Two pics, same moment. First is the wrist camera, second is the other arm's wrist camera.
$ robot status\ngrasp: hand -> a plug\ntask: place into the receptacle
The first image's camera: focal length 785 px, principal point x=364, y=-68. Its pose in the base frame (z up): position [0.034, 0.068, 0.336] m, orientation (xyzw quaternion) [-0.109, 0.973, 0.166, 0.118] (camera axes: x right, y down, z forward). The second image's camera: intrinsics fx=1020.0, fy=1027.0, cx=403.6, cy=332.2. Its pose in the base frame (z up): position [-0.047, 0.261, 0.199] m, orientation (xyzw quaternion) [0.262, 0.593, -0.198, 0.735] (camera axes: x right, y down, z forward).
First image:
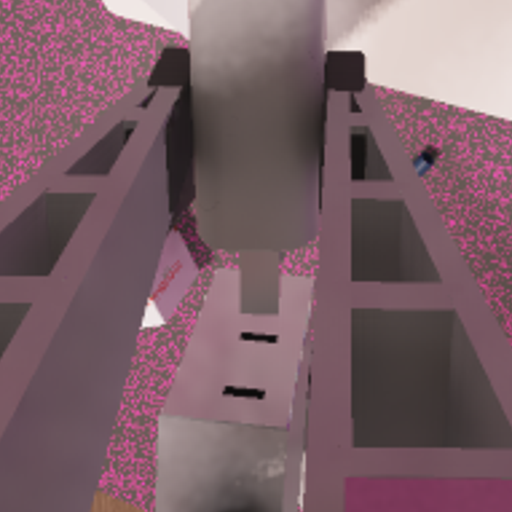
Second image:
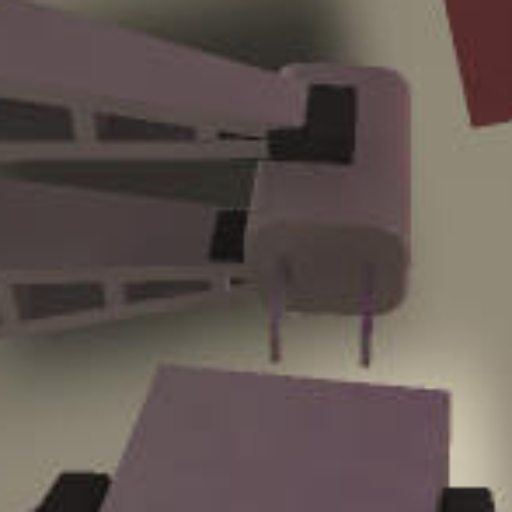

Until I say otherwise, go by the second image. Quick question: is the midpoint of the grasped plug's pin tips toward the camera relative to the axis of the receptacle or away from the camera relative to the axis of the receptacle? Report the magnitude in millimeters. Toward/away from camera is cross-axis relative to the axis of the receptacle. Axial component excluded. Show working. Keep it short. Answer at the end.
The second image: leading end at x=319, y=351, receptacle at x=263, y=412
The first image: leading end at x=264, y=284, receptacle at x=251, y=363
Let g be the gap along the axis, d the offset away from the second image's camera, and s the offset to the right in the second image
s ≈ 5.1 mm
In the second image it looks 10.3 mm out along the axis: 0.79 g - 0.61 d + 0.01 s = 10.3
In the first image it looks 1.3 mm across the axis (right is positive): -0.99 d - 0.12 s = 1.3
Solving: g = 11.5 mm, d = -1.9 mm
Final answer: Toward, 1.9 mm
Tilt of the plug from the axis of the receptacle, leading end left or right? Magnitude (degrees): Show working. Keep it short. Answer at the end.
Leading end at x=319, y=351
30 mm back along its center line: x=331, y=218
If it were straight, that would be at x=355, y=214
The difference has a component of 21.5 px left
At about 6.27 px/mm, that's 21.5 / 6.27 = 3.4 mm
Its tail end leans asin(3.4 / 30) = 7° that way, so its leading end points right
Final answer: Right, 7°
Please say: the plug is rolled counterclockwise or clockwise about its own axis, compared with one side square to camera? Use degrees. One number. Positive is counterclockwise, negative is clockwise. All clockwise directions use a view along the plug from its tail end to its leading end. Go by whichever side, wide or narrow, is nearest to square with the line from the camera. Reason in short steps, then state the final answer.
Across its leading end, its midline runs from x=268, y=348 to x=370, y=353
Square to the camera, that would run from x=268, y=346 to x=370, y=355
So it's rolled about 3° clockwise
Final answer: -3
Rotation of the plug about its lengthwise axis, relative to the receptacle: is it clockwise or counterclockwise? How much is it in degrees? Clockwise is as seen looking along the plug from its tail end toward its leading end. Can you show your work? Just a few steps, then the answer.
Across its leading end, its midline runs from x=268, y=348 to x=370, y=353
Matched to the receptacle, that would run from x=269, y=351 to x=370, y=350
So it's rolled about 4° counterclockwise
Final answer: Counterclockwise, 4°
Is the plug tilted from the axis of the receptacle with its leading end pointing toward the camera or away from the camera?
Toward
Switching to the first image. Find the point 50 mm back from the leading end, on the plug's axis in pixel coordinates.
x=262, y=22
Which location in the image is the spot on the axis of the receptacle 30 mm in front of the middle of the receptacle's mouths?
x=261, y=203
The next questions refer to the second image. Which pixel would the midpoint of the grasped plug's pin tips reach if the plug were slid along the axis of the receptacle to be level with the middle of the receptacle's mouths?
x=303, y=414
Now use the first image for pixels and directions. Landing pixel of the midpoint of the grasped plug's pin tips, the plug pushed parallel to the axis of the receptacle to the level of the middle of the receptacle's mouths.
x=260, y=341
